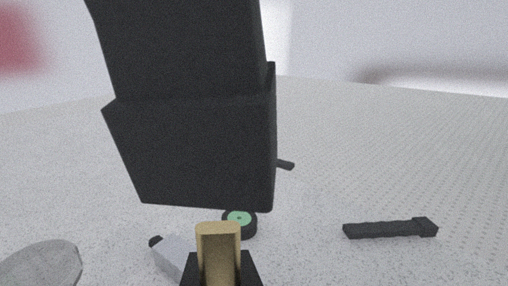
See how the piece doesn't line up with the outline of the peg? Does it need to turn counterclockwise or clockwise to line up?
counterclockwise

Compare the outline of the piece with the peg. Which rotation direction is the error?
Clockwise

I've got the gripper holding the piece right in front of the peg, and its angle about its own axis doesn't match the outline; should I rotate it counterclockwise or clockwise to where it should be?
Rotate it 16° counterclockwise.

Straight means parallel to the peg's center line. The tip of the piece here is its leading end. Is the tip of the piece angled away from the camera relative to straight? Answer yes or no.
yes

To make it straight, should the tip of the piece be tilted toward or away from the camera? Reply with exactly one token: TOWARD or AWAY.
TOWARD

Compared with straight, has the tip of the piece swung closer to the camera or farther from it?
farther

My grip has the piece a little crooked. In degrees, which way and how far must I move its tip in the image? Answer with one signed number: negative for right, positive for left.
7°

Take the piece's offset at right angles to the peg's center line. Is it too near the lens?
Yes
